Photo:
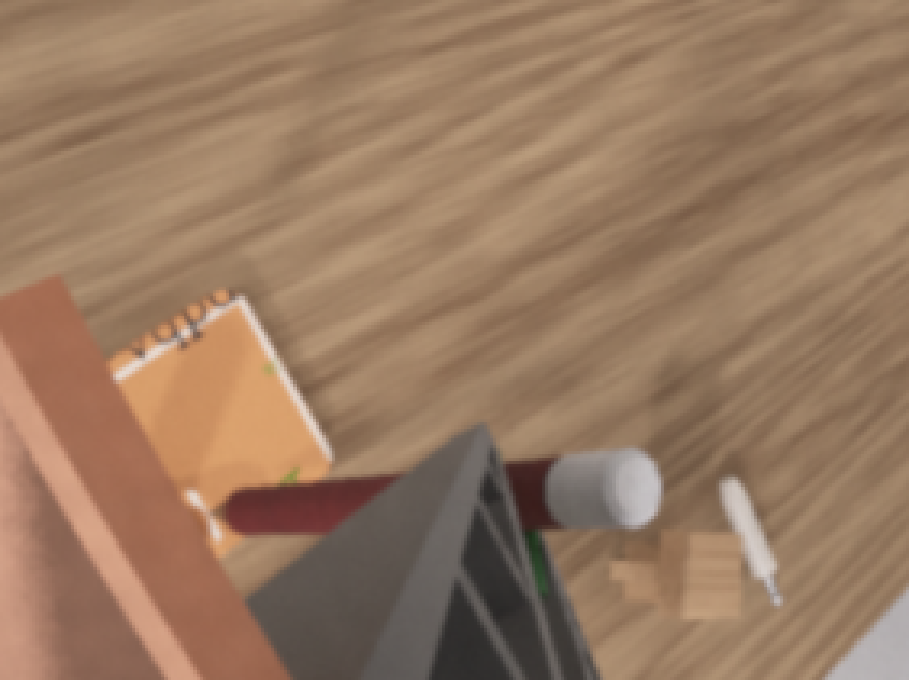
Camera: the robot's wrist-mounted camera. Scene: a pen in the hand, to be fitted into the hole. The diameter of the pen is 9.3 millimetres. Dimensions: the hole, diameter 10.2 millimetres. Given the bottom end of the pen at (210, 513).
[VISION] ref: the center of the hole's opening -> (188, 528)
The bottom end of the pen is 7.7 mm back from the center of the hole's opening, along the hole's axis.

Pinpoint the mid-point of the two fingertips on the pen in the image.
(503, 492)
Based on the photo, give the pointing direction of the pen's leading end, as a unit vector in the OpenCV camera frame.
[-0.63, 0.12, 0.77]
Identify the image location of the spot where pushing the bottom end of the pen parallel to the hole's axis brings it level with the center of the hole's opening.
(195, 512)
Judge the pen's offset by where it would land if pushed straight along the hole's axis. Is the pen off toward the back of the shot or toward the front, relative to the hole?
Toward the back
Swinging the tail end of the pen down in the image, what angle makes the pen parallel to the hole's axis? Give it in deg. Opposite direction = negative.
2
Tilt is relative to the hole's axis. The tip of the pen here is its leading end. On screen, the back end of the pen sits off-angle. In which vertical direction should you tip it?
Down
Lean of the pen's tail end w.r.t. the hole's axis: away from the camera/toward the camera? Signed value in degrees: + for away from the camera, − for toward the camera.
-1
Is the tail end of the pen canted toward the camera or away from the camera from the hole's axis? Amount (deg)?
1° toward
